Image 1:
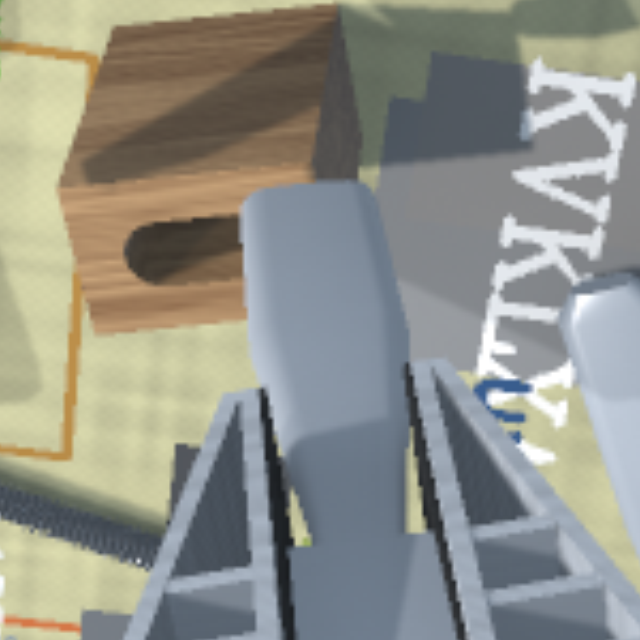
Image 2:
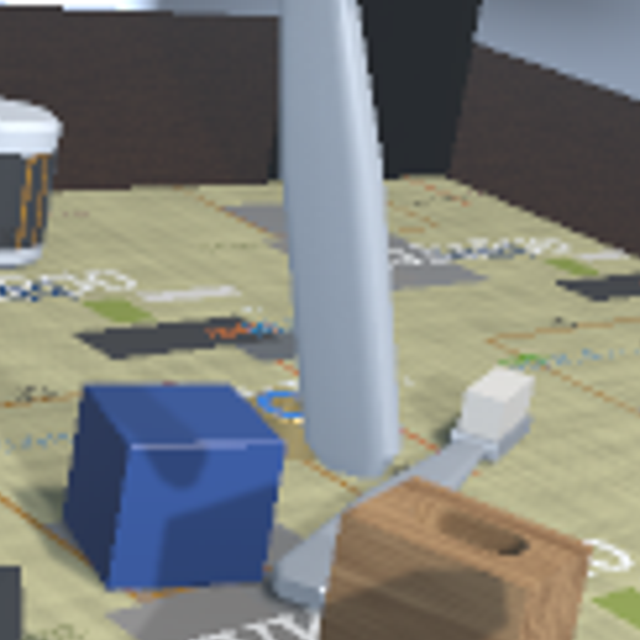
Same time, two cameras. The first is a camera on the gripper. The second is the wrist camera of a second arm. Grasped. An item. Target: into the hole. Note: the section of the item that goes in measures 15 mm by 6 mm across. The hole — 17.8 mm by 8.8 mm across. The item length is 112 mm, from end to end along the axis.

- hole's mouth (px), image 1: [200, 250]
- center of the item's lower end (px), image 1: [307, 198]
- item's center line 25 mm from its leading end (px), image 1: [319, 276]
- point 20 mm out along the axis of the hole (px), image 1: [177, 348]
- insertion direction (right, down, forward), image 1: [-0.02, -0.51, 0.86]
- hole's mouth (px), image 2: [469, 529]
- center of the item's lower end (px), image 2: [354, 469]
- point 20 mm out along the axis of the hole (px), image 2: [496, 393]
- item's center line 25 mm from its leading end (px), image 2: [341, 297]
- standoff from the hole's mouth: 6.1 mm
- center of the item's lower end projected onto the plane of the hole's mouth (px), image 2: [346, 510]
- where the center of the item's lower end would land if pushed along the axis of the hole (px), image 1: [312, 171]
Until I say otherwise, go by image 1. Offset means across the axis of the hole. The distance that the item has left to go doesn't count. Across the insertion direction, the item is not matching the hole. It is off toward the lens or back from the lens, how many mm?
Toward the lens, 13.4 mm.
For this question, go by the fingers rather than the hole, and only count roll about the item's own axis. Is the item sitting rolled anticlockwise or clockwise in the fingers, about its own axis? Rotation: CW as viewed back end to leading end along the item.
clockwise
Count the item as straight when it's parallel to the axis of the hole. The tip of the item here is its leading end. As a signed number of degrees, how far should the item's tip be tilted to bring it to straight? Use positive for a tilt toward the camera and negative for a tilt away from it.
+13.5°
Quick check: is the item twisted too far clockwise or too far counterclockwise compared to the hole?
clockwise
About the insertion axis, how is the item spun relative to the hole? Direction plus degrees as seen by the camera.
CW 4.6°
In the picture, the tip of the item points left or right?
left
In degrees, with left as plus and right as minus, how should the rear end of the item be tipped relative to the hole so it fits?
+5.1°
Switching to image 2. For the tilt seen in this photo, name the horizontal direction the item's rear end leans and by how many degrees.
Left, 13.3°
